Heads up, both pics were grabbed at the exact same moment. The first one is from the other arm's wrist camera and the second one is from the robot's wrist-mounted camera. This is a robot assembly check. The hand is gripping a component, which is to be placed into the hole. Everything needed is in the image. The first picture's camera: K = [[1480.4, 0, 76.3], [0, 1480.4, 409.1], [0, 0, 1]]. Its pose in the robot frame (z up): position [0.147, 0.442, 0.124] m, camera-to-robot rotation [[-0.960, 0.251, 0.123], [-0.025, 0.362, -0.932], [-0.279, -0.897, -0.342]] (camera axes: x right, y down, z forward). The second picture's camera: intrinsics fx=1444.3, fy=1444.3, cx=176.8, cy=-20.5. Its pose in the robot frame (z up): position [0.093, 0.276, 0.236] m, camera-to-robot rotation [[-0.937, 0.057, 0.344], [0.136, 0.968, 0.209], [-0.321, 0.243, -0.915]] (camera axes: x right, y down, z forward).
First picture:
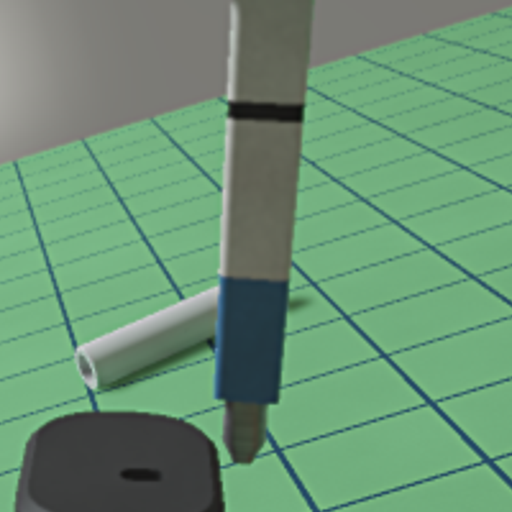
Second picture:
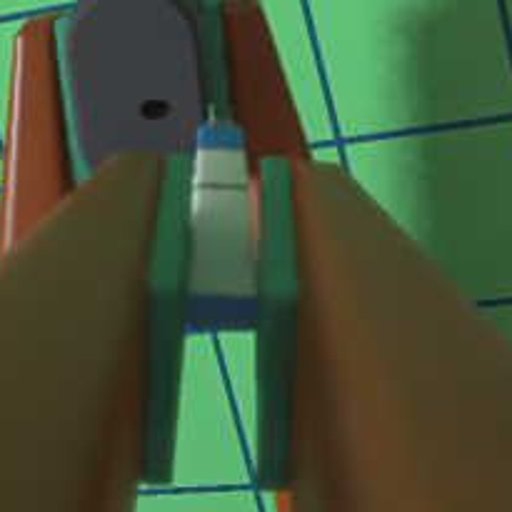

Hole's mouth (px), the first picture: (142, 474)
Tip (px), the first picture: (242, 461)
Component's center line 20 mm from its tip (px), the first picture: (258, 220)
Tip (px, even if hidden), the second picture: (220, 123)
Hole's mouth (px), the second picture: (154, 109)
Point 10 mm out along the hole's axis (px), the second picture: (151, 134)
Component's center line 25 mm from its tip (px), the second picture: (221, 189)
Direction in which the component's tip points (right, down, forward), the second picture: [0.03, -0.18, 0.98]
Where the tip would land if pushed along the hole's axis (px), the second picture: (220, 117)
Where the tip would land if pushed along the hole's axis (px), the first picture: (240, 488)
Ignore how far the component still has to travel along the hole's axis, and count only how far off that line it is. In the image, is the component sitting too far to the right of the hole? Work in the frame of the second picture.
Yes
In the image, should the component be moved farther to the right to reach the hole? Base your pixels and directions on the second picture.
No
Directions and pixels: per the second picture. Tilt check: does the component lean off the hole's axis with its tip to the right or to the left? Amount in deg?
0°
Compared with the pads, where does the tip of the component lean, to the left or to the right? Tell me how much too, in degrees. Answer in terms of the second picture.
1° left
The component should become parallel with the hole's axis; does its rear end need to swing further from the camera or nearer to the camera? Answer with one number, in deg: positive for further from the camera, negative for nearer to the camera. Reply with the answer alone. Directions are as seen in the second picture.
1
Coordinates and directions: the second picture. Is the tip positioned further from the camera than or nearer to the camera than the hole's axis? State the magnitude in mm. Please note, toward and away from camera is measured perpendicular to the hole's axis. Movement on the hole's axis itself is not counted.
0.6 mm further
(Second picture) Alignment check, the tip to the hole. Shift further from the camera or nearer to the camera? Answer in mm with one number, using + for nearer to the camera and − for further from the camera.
0.6
